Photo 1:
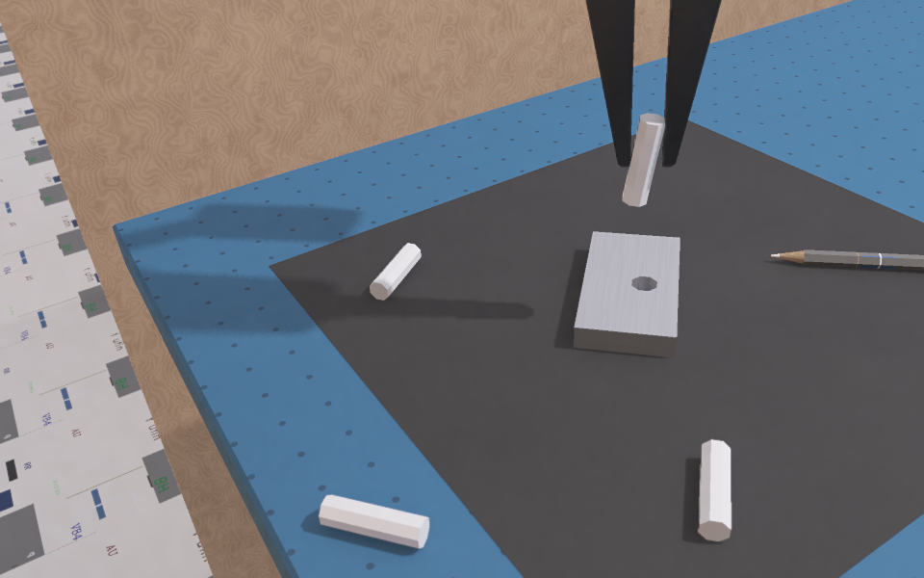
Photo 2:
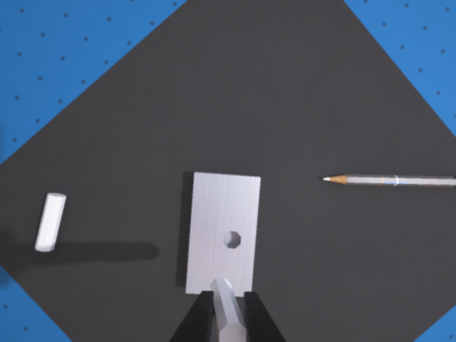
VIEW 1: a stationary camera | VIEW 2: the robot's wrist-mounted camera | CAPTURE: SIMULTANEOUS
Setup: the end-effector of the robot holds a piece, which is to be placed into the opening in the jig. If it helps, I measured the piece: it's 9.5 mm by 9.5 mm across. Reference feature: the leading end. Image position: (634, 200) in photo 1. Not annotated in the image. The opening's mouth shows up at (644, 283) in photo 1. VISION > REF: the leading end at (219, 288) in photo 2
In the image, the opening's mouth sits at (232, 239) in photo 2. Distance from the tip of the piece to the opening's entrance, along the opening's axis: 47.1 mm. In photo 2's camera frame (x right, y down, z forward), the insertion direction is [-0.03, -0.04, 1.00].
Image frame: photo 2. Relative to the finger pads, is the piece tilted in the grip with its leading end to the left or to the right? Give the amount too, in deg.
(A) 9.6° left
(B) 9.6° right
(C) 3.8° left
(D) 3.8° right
A
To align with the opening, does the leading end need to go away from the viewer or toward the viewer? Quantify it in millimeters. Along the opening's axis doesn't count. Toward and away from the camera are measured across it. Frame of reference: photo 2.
Toward, 8.6 mm
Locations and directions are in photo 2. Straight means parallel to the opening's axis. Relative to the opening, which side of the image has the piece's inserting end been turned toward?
Left
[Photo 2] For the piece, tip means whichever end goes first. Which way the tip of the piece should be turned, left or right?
It should be turned to the right.
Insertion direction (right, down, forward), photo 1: [0.06, 0.81, 0.58]
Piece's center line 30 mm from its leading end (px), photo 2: (230, 326)
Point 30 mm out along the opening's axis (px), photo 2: (234, 256)
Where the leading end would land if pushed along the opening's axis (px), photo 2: (220, 254)
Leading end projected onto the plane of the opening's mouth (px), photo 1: (627, 294)
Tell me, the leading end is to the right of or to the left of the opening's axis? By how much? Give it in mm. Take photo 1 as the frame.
Left, 7.0 mm
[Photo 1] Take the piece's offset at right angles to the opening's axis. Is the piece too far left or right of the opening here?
left
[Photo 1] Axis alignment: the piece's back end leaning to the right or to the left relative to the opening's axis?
Right
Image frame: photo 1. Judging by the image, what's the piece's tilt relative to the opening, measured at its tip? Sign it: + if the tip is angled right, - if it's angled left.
-7.6°
